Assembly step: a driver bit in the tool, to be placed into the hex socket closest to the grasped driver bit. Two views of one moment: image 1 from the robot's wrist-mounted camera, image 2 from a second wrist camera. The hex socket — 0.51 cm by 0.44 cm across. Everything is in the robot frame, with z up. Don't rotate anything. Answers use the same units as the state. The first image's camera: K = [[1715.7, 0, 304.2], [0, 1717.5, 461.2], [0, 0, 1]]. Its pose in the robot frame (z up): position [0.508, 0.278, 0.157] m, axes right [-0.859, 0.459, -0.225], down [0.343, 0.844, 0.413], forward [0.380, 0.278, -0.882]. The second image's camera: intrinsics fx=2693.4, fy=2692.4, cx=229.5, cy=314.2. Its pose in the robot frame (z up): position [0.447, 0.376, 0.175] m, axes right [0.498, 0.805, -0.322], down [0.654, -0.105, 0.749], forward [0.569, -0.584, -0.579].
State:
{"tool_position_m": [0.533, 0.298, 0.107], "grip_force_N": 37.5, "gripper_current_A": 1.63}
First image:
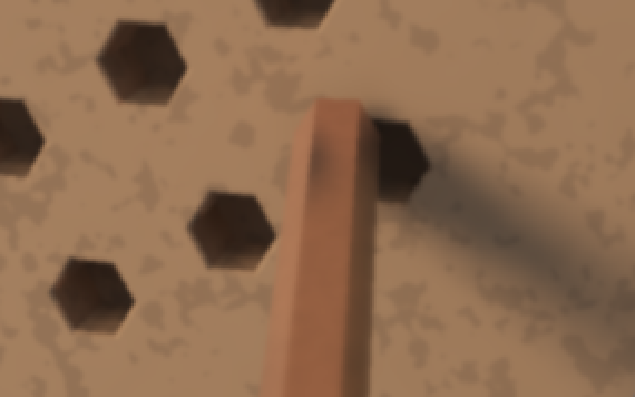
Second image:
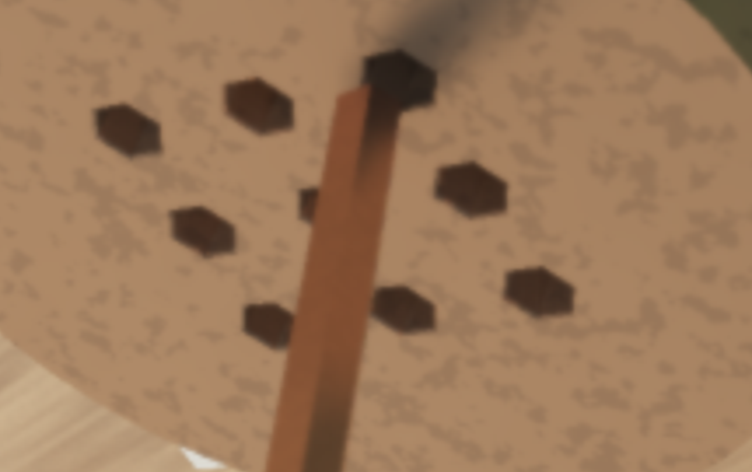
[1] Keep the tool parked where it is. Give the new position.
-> [0.533, 0.298, 0.107]
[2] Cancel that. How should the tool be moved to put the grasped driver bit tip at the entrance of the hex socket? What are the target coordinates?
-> [0.532, 0.301, 0.106]
